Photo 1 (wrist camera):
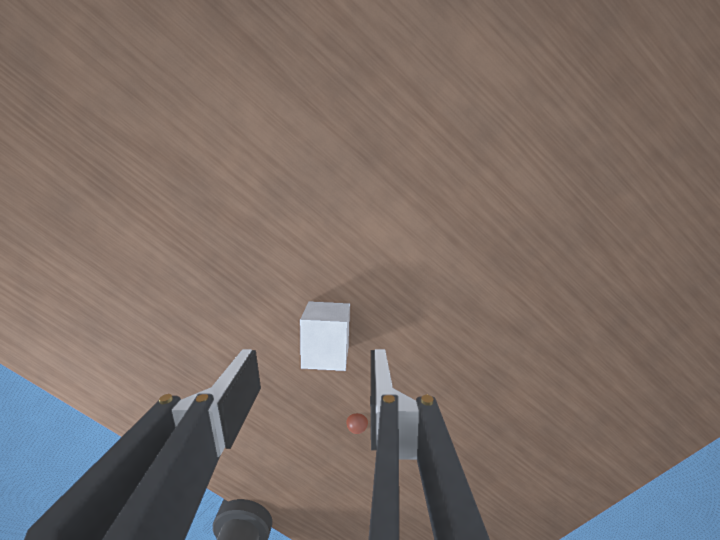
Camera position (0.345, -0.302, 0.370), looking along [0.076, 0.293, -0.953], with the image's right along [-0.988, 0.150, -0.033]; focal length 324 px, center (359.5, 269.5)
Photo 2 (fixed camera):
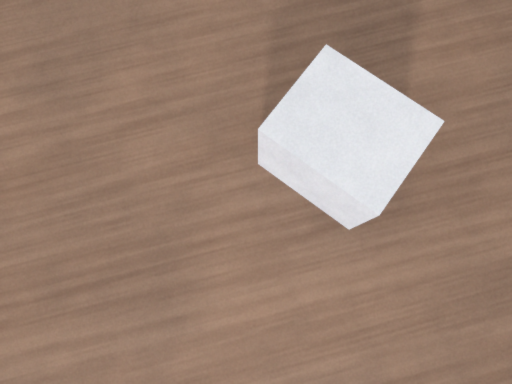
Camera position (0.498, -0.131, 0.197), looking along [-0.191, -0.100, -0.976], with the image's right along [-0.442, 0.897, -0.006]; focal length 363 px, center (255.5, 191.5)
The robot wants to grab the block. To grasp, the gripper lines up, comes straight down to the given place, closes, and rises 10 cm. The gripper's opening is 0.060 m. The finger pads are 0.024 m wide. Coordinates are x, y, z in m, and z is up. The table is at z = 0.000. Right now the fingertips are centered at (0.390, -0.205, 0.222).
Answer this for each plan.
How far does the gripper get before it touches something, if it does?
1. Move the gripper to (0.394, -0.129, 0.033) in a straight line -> About 0.186 m
